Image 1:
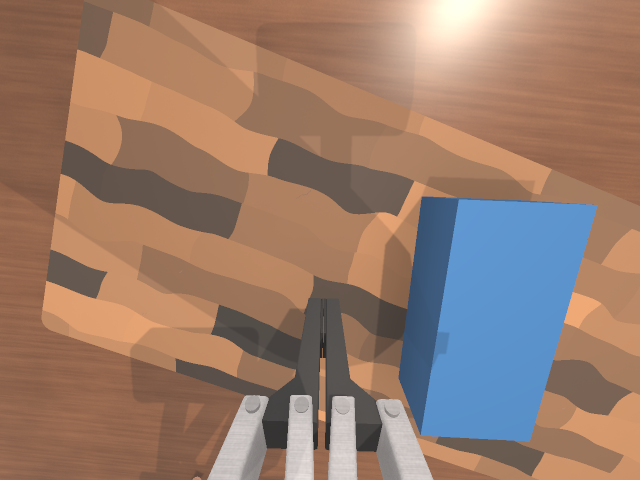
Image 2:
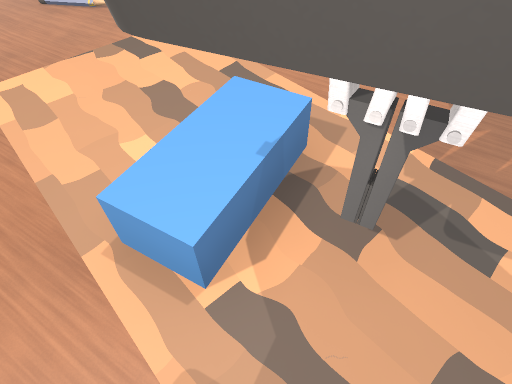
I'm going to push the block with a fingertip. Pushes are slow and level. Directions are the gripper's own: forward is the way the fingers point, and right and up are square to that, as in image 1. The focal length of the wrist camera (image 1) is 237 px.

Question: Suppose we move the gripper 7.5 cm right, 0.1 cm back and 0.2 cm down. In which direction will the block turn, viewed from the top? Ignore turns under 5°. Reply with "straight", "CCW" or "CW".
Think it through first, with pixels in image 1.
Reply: The push goes from [323, 310] to [467, 317].
In image 1, it goes mostly right.
The center of mass is at [473, 312]. Projected to the push's height, it's at [478, 317].
The push's line passes through the center of mass.
Pushing right, through the center of mass, slides it with almost no turn.
Answer: straight
